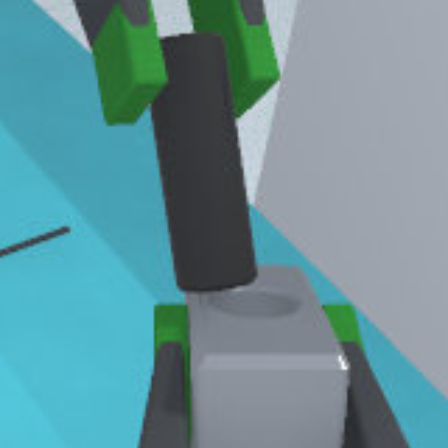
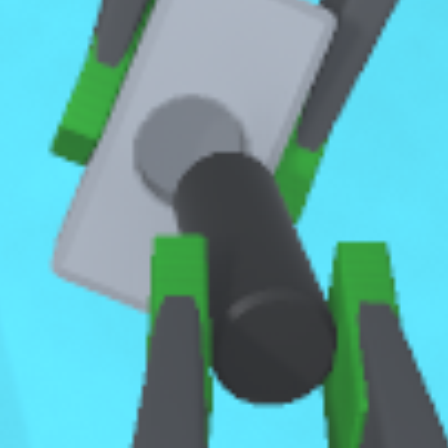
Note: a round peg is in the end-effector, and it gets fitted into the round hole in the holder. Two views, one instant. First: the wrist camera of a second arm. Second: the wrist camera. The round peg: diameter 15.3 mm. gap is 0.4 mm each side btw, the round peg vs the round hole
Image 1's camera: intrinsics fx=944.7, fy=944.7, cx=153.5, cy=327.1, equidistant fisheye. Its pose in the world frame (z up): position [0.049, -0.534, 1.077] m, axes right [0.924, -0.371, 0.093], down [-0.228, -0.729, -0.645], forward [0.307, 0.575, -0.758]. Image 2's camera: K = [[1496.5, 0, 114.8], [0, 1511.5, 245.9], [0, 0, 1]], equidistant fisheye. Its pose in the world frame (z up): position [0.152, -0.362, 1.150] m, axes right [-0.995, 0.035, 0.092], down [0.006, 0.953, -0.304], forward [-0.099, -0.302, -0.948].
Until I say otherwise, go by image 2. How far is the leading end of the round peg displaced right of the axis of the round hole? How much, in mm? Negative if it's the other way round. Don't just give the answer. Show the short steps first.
Tip at (225,199), round hole at (192,154)
Gap along the axis ≈ 1.8 mm
Pushed straight in, it lands at (224,197)
Its miss has a component of 33.0 px right
Scale that way ≈ 6.93 px/mm
Offset = 33.0 / 6.93 = 4.8 mm
Answer: 4.8

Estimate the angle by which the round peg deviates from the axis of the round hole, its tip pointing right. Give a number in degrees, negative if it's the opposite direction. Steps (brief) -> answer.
Tip at (225,199)
30 mm back along its center line: (255,291)
If it were straight, that would be at (242,236)
The difference has a component of 15.0 px right
At about 8.01 px/mm, that's 15.0 / 8.01 = 1.9 mm
Its tail end leans asin(1.9 / 30) = 4° that way, so its tip points left
Answer: -4

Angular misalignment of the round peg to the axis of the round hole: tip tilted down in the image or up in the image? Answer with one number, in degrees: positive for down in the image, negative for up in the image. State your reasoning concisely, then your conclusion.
Tip at (225,199)
30 mm back along its center line: (255,291)
If it were straight, that would be at (242,236)
The difference has a component of 55.9 px down in the image
At about 7.97 px/mm, that's 55.9 / 7.97 = 7.0 mm
Its tail end leans asin(7.0 / 30) = 13° that way, so its tip points up in the image
Answer: -13

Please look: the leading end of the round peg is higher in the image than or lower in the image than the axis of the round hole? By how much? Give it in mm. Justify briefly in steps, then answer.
Tip at (225,199), round hole at (192,154)
Gap along the axis ≈ 1.8 mm
Pushed straight in, it lands at (224,197)
Its miss has a component of 42.5 px down in the image
Scale that way ≈ 6.95 px/mm
Offset = 42.5 / 6.95 = 6.1 mm
Answer: Lower, 6.1 mm
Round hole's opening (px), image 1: (255,301)
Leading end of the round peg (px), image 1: (217,285)
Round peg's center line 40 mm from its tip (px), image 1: (186,71)
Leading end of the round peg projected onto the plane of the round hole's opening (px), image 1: (217,294)
